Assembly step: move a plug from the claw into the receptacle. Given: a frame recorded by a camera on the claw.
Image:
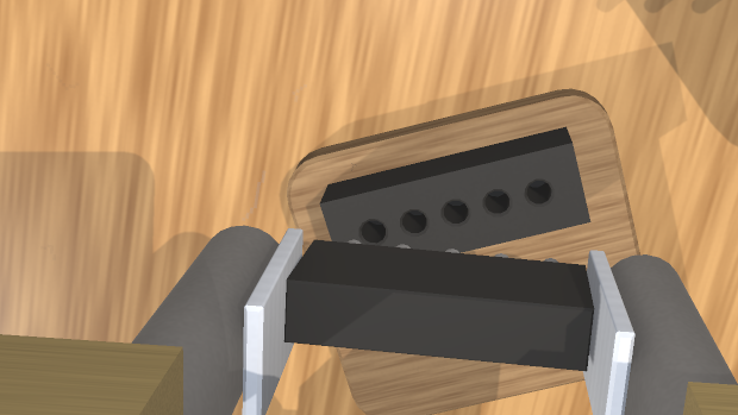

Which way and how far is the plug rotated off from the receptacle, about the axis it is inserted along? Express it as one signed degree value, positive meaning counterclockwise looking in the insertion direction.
-18.6°
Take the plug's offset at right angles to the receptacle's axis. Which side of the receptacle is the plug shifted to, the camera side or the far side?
The camera side, 1 mm.
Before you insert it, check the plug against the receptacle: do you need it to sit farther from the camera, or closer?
Farther
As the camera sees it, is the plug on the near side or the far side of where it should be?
the near side
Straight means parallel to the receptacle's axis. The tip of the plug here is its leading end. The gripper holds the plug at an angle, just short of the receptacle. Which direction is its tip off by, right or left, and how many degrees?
Right, 3.6 degrees
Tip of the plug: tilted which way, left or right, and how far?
3.6° to the right
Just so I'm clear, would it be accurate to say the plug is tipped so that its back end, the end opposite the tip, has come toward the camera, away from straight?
Yes
